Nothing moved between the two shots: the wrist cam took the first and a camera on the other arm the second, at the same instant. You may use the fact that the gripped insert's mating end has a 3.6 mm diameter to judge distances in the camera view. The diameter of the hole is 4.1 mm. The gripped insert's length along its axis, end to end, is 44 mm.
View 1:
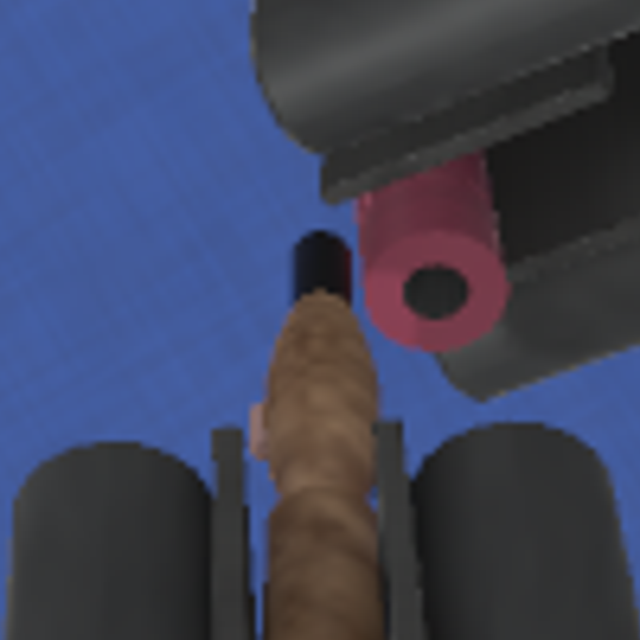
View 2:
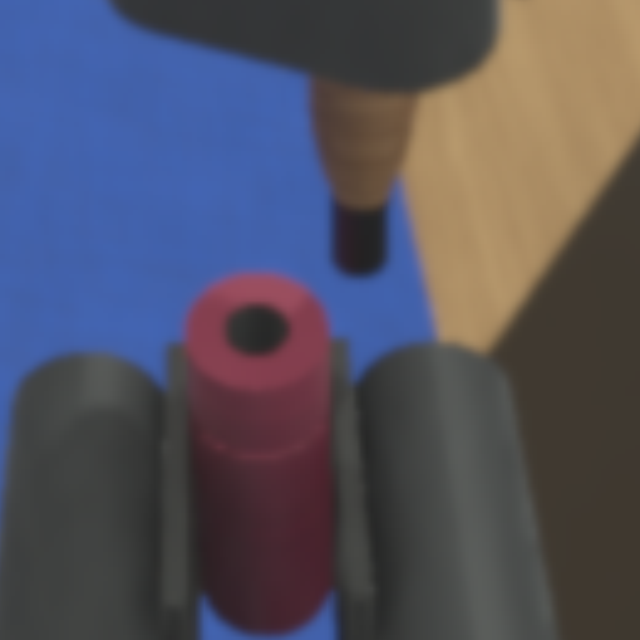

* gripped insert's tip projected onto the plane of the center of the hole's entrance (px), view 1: (320, 245)
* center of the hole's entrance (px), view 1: (435, 291)
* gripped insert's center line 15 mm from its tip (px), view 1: (322, 428)
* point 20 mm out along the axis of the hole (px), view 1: (470, 533)
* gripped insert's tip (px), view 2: (358, 258)
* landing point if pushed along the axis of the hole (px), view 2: (358, 268)
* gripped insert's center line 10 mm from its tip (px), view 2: (361, 134)
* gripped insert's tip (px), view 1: (321, 254)
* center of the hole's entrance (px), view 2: (256, 329)

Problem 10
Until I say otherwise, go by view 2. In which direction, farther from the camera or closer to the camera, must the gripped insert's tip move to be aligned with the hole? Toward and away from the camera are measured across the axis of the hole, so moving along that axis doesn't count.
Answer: closer

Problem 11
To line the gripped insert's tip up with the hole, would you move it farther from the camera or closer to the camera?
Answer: closer

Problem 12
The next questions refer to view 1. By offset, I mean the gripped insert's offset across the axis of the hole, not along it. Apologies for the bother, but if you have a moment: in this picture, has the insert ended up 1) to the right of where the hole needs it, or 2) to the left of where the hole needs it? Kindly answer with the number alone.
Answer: 2

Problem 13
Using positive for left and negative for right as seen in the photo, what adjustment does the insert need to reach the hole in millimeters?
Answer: -6.6 mm
